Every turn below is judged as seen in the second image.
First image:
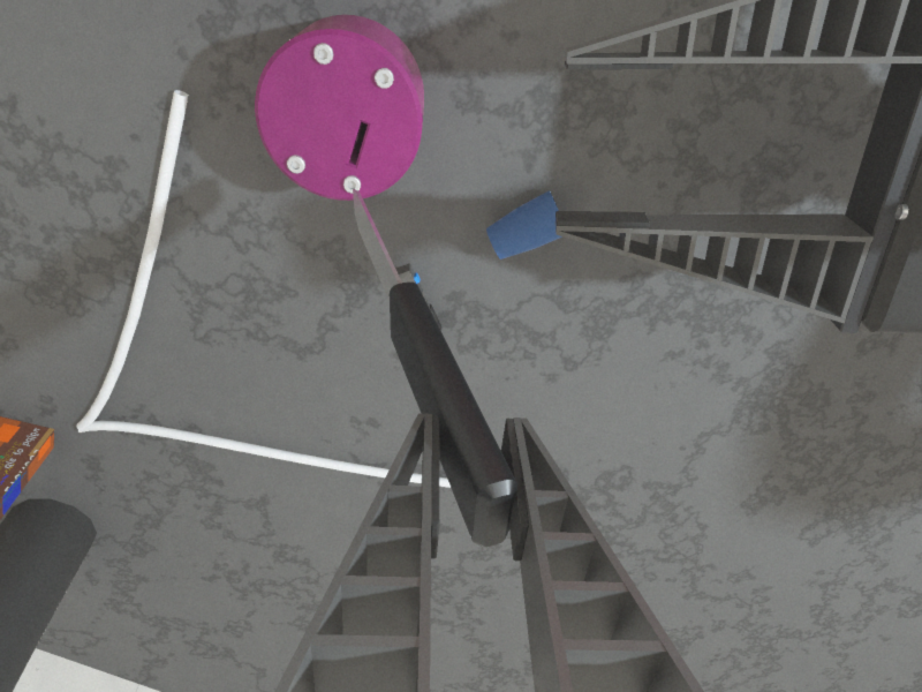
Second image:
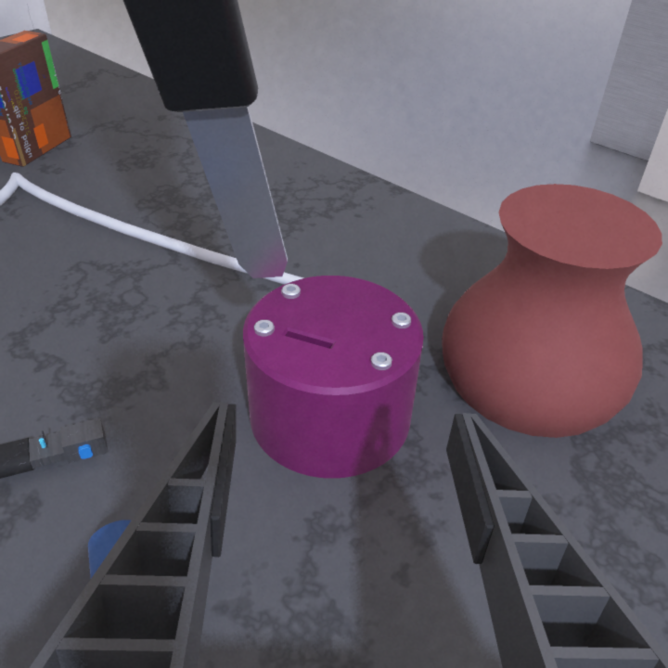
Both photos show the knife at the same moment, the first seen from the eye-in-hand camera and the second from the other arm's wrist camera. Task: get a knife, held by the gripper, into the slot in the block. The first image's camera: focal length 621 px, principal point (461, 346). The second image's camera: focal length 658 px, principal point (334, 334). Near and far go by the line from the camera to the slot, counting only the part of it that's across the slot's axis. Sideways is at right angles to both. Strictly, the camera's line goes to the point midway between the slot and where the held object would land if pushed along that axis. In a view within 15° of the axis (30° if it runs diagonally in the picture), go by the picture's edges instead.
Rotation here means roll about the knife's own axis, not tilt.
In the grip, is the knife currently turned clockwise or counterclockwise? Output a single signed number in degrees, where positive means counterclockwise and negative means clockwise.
2

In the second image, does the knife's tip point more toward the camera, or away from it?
Away
